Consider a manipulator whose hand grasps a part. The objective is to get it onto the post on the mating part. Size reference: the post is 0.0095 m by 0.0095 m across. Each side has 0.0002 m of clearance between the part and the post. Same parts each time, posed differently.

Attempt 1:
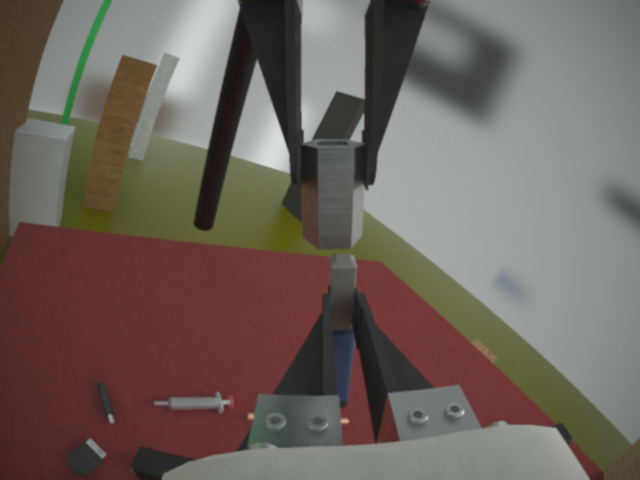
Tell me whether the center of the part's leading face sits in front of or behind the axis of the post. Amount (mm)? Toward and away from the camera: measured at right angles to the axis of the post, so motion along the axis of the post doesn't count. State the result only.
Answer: 0.5 mm in front
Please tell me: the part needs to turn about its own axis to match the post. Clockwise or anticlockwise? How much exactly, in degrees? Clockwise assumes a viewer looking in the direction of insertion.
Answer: 3° clockwise
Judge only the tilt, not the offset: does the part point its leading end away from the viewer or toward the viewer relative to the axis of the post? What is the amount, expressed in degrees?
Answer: 2° away
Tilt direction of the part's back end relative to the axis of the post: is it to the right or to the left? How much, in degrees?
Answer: 1° left
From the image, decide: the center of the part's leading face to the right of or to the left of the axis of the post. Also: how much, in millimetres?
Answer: 4.2 mm left
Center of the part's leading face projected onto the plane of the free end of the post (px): (332, 257)

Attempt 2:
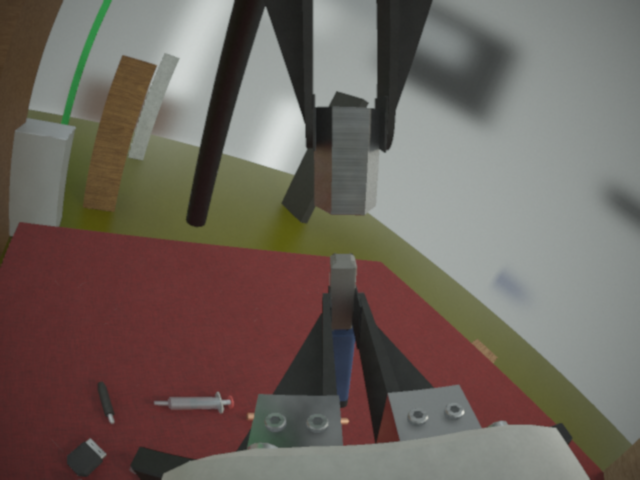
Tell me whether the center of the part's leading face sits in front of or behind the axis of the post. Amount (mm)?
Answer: 0.0 mm
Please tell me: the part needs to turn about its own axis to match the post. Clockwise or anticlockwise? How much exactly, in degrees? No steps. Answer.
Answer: 0°
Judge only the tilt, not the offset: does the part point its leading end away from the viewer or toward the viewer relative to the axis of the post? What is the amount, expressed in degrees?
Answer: 0°
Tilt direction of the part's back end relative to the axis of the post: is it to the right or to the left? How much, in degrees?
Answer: 0°
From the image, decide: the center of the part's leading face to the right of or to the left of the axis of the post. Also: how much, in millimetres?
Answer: 0.0 mm
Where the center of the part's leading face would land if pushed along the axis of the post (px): (343, 257)

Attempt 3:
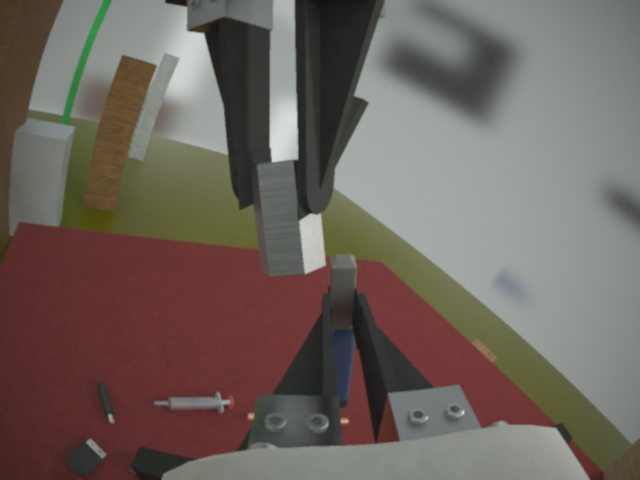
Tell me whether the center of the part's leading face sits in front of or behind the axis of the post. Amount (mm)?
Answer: 14.0 mm in front
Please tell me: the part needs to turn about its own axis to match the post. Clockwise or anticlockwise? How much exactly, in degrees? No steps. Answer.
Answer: 5° anticlockwise
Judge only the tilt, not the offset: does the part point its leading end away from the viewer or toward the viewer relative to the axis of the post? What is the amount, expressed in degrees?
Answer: 17° toward
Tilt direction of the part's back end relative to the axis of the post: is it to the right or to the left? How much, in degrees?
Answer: 6° left
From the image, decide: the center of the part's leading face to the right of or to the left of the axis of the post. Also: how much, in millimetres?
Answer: 17.6 mm left
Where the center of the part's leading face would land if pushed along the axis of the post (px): (293, 276)

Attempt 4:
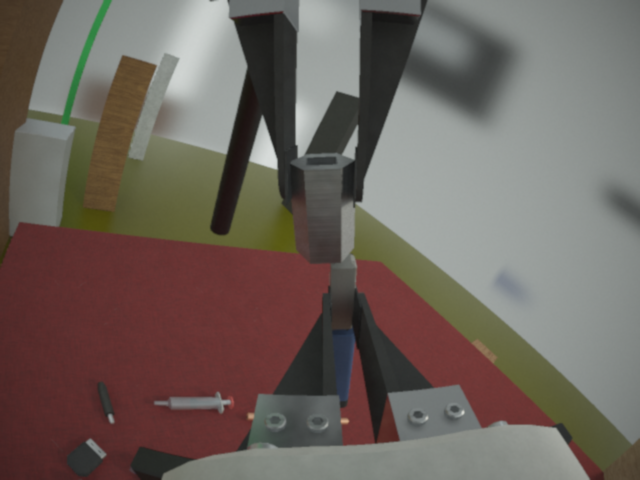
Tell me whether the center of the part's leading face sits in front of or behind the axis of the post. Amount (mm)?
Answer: 0.4 mm behind
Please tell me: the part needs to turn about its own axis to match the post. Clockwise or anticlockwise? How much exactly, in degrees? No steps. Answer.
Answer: 0°
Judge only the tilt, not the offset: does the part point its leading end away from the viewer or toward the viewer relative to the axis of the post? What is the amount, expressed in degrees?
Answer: 6° away
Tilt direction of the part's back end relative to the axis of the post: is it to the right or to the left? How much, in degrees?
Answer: 2° left
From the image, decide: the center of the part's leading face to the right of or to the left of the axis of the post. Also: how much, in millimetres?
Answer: 6.9 mm left
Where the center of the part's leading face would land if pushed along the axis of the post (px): (325, 256)

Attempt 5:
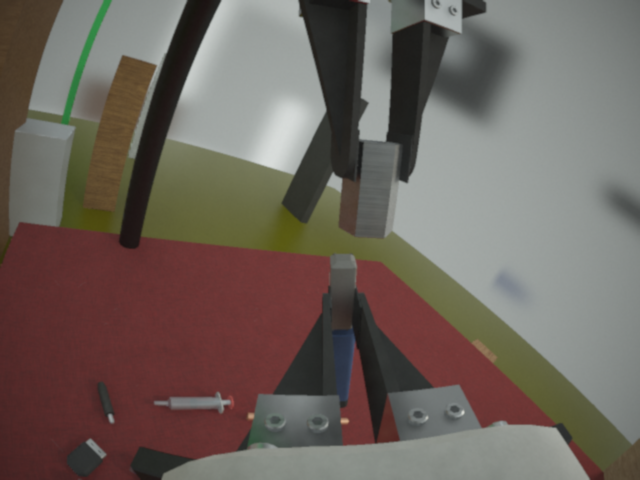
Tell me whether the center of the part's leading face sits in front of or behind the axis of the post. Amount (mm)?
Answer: 8.7 mm behind
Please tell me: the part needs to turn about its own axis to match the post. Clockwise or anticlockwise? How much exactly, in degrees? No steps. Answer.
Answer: 0°
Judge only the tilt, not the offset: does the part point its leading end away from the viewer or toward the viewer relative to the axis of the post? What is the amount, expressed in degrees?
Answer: 3° toward
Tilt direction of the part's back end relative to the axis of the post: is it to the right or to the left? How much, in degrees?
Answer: 3° right
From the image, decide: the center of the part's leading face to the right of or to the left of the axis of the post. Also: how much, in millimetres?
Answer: 7.9 mm right
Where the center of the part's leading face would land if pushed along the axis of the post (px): (364, 248)

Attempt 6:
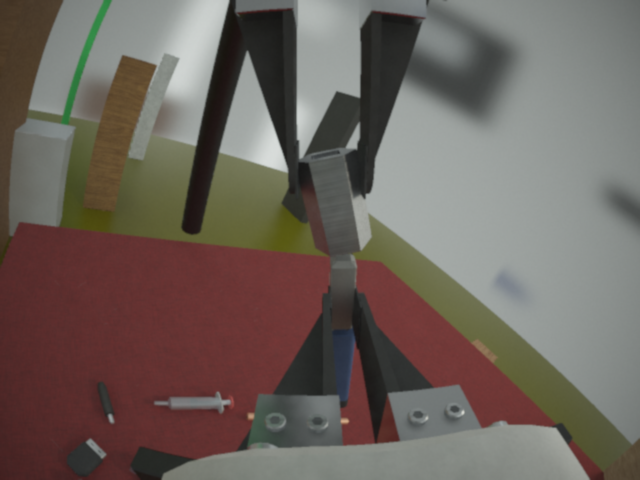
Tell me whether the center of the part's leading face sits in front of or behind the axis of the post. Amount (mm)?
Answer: 2.4 mm behind
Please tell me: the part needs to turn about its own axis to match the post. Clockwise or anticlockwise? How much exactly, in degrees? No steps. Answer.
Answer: 0°
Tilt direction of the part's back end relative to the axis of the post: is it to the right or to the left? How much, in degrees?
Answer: 12° left
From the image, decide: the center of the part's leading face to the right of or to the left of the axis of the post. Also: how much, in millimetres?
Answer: 0.1 mm left
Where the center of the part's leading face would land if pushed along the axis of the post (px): (343, 254)
